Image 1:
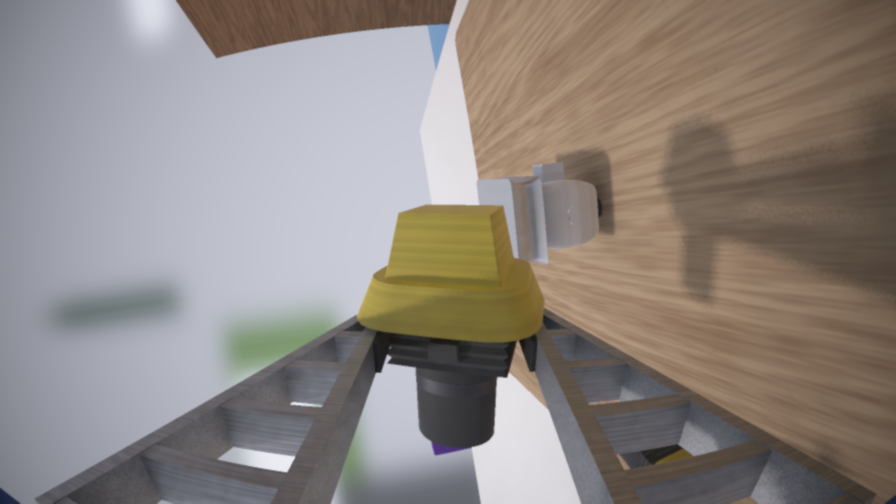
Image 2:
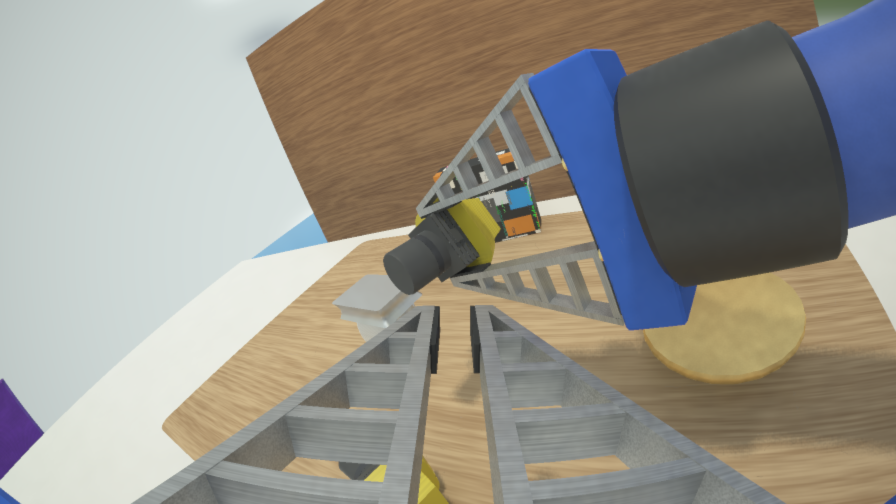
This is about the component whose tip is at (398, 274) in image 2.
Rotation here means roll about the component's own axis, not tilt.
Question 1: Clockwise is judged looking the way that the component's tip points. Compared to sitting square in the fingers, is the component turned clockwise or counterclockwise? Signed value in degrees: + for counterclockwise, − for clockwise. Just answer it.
-14.5

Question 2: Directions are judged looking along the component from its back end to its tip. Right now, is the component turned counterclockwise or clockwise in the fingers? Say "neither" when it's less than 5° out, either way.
Clockwise

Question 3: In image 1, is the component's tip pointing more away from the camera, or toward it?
Away

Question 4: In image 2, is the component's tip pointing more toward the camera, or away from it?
Toward
